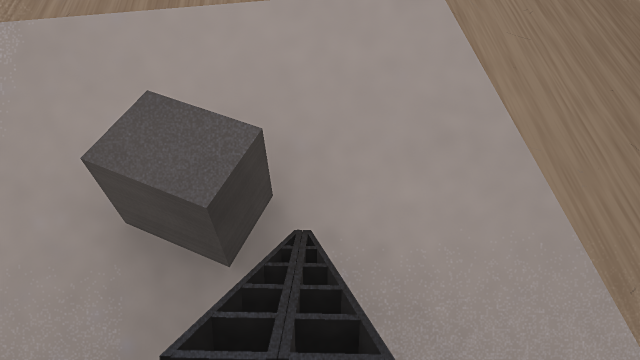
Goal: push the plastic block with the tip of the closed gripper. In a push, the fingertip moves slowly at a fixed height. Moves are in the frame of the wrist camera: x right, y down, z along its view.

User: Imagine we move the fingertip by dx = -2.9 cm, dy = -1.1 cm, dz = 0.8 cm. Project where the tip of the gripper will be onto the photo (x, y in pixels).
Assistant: (225, 202)

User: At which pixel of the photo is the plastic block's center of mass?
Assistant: (188, 179)

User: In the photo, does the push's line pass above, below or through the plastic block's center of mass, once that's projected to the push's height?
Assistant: Through it

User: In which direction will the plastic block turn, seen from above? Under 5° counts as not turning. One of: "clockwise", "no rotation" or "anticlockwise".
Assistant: no rotation

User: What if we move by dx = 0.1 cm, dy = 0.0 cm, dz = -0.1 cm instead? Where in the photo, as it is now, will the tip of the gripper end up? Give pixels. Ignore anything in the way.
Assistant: (304, 235)
